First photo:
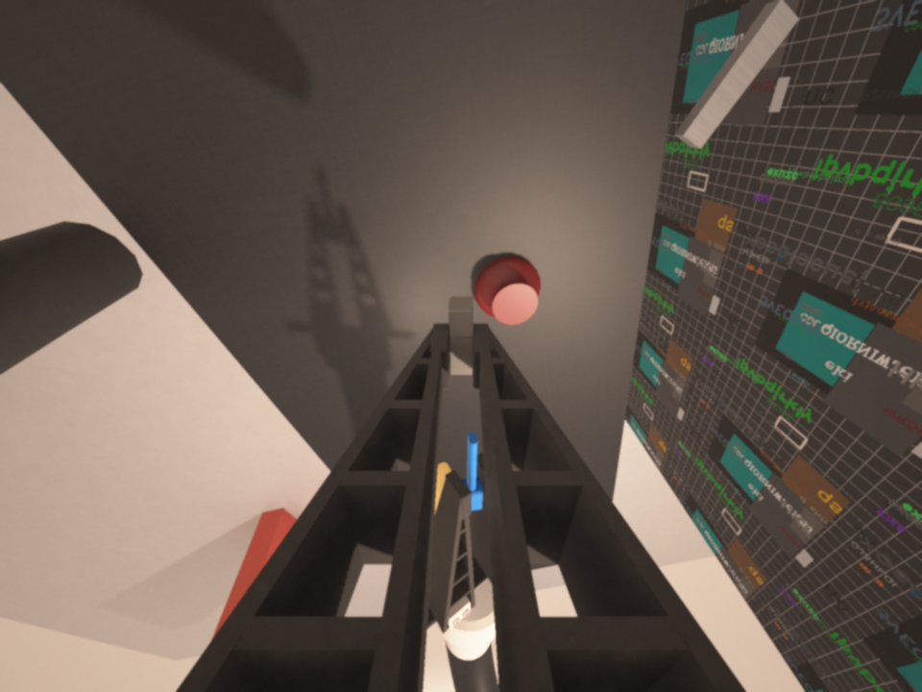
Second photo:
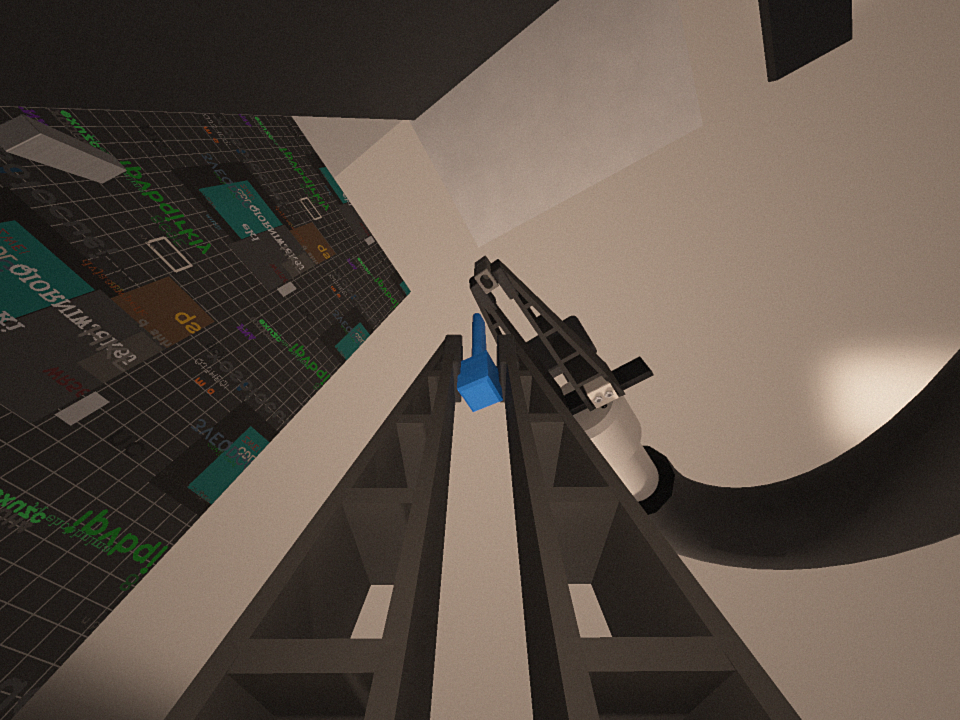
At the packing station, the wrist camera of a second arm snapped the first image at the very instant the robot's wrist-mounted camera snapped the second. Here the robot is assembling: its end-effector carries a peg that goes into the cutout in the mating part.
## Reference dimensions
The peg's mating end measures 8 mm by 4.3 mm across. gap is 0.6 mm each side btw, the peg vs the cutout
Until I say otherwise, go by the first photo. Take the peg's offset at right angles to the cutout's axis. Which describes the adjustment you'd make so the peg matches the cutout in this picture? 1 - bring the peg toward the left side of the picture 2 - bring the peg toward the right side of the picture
1

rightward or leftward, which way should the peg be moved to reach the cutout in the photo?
leftward
